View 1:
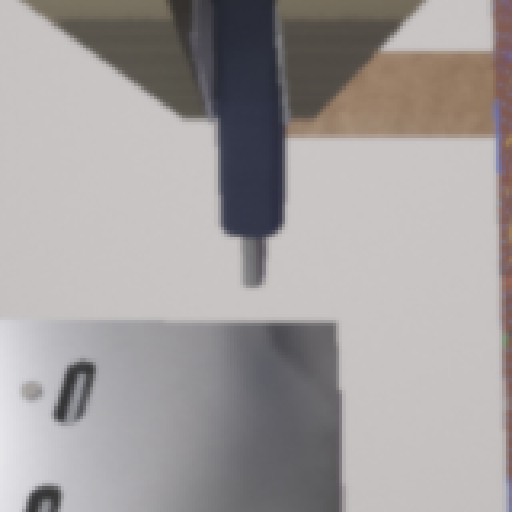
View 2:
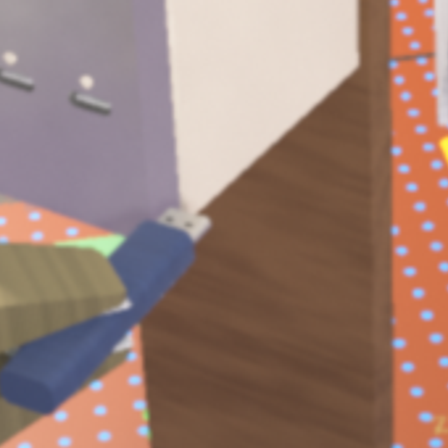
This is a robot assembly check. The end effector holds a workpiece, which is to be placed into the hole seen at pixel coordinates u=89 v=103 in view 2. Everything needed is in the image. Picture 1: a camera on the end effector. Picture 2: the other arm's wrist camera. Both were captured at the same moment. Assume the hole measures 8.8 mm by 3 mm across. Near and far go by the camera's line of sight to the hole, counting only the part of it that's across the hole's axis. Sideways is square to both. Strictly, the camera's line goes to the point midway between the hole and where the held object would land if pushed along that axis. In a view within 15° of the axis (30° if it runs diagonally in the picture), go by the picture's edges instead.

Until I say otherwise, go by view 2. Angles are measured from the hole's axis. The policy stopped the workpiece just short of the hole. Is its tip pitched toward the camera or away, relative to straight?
Its tip is pitched away from the camera.
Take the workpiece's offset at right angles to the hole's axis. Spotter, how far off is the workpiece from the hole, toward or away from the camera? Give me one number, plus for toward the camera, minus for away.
+1.1 mm
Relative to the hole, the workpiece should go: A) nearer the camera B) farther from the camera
B
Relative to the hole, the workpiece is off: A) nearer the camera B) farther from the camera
A
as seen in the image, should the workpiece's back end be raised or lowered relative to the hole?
it should be raised.
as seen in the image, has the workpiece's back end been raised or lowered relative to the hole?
it's been lowered.
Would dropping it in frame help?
No
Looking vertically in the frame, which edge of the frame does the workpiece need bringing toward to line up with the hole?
The top edge
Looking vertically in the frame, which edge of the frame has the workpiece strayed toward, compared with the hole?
The bottom edge
